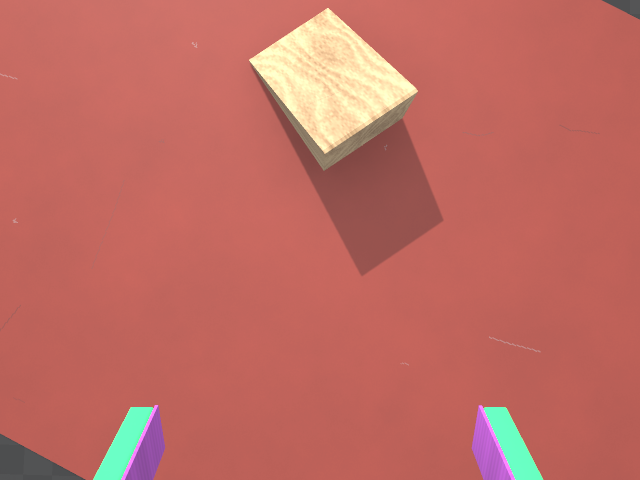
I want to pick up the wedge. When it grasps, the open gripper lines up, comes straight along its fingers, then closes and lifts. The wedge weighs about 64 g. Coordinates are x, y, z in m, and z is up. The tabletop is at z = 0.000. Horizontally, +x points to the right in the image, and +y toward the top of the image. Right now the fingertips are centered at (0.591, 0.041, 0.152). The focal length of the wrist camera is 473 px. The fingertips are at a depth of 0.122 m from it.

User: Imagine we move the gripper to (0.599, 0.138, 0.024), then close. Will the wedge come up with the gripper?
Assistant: No

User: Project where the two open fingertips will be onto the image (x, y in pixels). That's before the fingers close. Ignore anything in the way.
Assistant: (259, 161) and (409, 161)

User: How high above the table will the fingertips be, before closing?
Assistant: 0.024 m
